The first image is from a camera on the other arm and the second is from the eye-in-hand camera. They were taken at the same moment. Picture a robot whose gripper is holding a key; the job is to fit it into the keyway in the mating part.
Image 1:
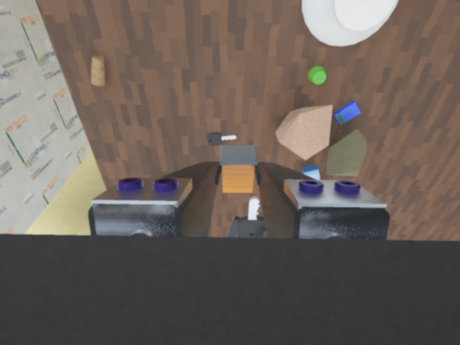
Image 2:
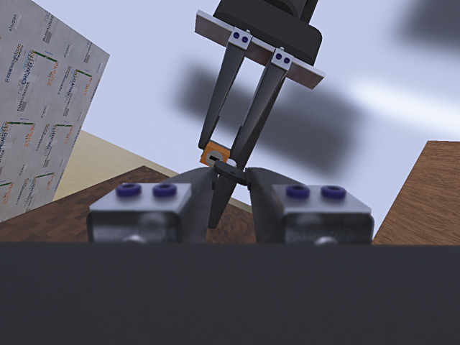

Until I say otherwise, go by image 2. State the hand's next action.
Shift the key 13.0 mm to the left. Then guide it straight in.
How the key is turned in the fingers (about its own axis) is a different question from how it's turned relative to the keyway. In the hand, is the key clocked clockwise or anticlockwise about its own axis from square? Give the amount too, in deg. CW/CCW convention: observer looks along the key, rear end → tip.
Clockwise, 25°
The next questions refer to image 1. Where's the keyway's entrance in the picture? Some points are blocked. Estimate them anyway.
[237, 184]
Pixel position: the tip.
[255, 197]
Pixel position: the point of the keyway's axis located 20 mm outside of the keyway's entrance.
[236, 203]
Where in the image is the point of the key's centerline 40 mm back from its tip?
[251, 231]
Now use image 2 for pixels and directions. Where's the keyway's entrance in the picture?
[214, 158]
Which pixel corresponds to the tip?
[231, 161]
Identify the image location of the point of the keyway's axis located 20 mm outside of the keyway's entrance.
[212, 164]
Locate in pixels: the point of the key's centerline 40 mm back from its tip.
[231, 174]
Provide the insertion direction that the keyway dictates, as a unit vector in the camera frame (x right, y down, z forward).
[-0.01, -0.22, 0.97]
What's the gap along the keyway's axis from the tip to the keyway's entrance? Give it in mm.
7.1 mm
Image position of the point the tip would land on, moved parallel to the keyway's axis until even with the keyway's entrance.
[231, 159]
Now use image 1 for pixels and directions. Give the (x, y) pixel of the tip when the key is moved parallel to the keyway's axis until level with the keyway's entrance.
[255, 190]
